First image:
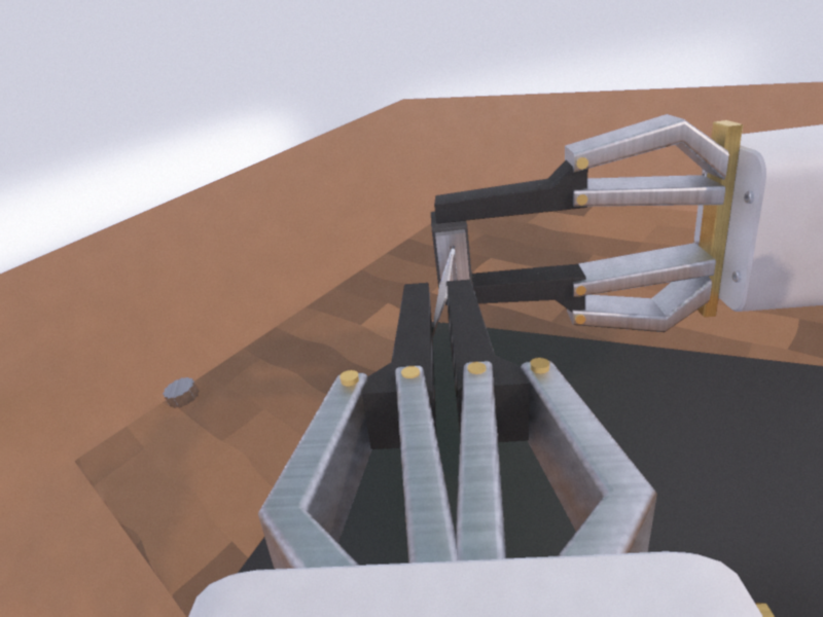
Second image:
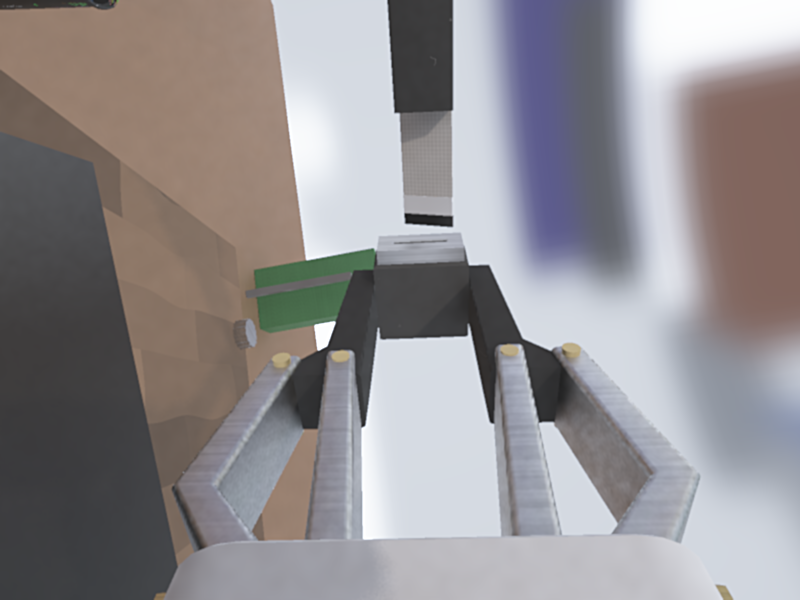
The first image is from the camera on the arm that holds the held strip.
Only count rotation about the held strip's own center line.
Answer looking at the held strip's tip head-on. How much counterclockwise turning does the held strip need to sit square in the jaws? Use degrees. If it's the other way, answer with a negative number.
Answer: -21
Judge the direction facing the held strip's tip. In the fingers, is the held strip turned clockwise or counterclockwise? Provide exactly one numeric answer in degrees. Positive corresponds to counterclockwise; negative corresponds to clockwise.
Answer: +21
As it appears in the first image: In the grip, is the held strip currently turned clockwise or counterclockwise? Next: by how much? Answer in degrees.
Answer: clockwise, 21 degrees
